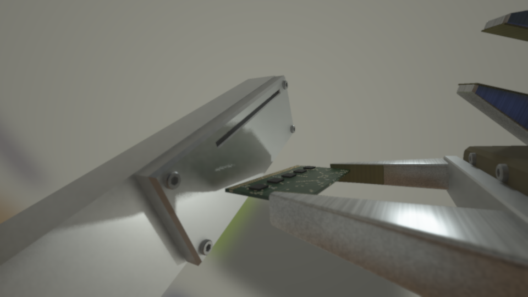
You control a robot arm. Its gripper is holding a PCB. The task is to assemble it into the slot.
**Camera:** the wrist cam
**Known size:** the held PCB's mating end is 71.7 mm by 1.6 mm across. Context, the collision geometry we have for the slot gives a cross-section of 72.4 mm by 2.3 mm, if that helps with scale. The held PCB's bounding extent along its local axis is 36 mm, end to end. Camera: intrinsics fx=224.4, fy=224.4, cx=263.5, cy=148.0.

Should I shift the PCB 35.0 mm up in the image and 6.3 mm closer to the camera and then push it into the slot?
No. Swing the PCB's back end 5 deg farther from the camera, pivoting on its leading end. Roll it 26 deg counterclockwise, as seen from its back end. Then make that move, and push it straight in.

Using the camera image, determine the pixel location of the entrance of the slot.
x=255, y=112

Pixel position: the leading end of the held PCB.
x=269, y=175

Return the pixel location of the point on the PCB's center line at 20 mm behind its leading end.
x=301, y=179

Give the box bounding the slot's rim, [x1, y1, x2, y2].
[217, 90, 279, 146]

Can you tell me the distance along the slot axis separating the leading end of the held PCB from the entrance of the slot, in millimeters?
6.4

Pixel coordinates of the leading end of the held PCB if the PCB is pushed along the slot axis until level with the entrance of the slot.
x=259, y=174
